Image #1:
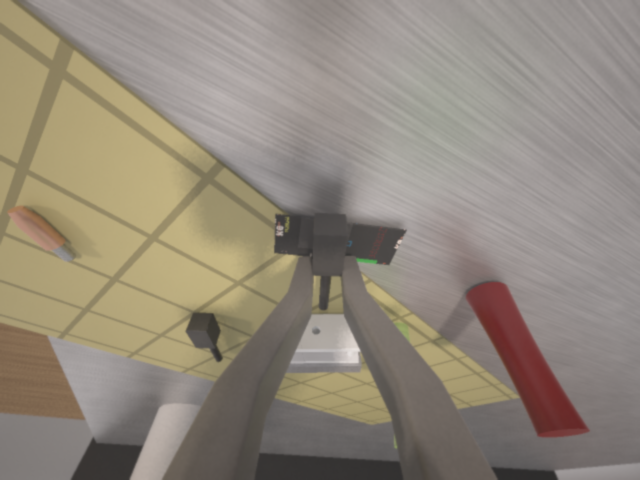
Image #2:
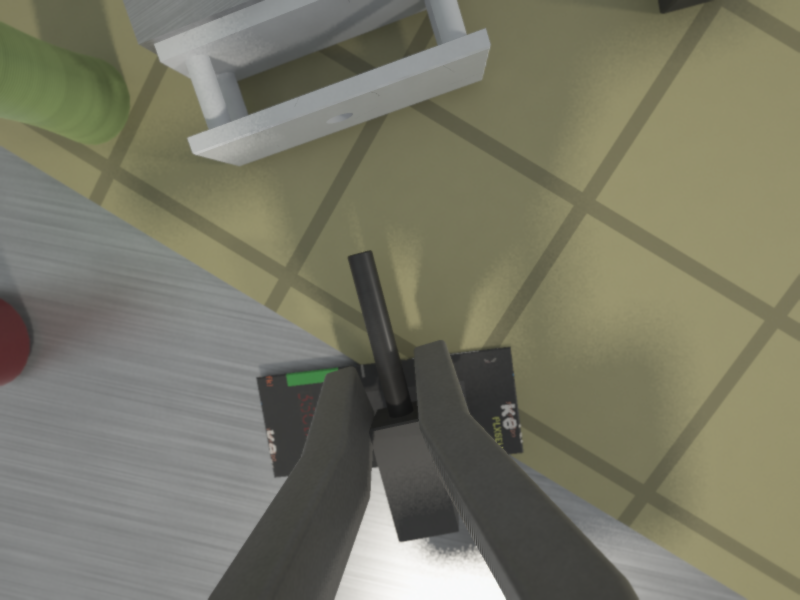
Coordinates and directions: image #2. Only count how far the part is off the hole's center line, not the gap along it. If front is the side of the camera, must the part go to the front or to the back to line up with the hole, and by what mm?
To the front, 1.4 mm.
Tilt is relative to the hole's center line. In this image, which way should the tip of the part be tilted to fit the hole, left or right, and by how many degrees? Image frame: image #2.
Left, 3 degrees
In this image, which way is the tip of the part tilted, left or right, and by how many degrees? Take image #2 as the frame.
Right, 3 degrees
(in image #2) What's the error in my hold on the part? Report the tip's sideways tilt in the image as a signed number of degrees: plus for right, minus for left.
3°
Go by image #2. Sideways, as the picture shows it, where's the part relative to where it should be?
Too far left
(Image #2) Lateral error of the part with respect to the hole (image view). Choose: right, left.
Left
